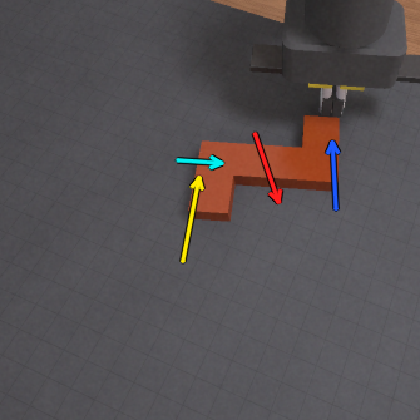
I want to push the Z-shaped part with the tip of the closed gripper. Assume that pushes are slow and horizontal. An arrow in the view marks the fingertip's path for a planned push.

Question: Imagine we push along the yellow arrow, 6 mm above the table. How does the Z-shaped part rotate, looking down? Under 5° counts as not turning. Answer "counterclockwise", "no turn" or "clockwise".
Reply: clockwise
